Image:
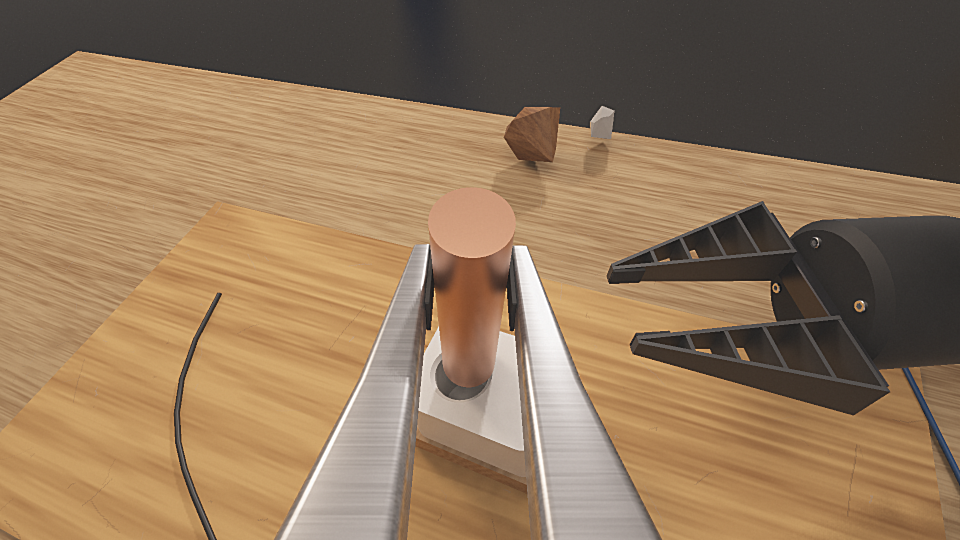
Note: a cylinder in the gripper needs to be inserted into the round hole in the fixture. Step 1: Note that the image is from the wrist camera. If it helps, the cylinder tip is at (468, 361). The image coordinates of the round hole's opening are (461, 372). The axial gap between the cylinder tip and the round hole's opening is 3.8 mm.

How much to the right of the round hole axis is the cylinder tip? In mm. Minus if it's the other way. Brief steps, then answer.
Leading end at (468, 361), round hole at (461, 372)
Gap along the axis ≈ 3.8 mm
Pushed straight in, it lands at (469, 365)
Its miss has a component of 10.0 px right
Scale that way ≈ 2.07 px/mm
Offset = 10.0 / 2.07 = 4.8 mm
Final answer: 4.8
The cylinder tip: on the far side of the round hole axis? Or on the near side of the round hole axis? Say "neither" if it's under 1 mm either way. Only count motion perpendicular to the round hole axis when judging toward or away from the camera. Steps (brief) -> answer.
Leading end at (468, 361), round hole at (461, 372)
Gap along the axis ≈ 3.8 mm
Pushed straight in, it lands at (469, 365)
Its miss has a component of 4.6 px to the far side
Scale that way ≈ 1.86 px/mm
Offset = 4.6 / 1.86 = 2.5 mm
Final answer: Far side
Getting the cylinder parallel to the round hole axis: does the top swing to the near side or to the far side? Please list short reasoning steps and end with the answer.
Leading end at (468, 361)
50 mm back along its center line: (469, 316)
If it were straight, that would be at (454, 303)
The difference has a component of 15.0 px to the near side
At about 2.09 px/mm, that's 15.0 / 2.09 = 7.2 mm
Its top leans asin(7.2 / 50) = 8° that way, so its leading end points to the far side
Final answer: Far side
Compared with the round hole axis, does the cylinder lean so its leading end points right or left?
Left
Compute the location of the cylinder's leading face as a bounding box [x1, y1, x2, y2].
[442, 337, 494, 387]
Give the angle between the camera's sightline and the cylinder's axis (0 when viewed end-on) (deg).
21
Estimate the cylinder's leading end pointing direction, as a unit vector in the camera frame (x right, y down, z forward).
[-0.03, 0.52, 0.86]
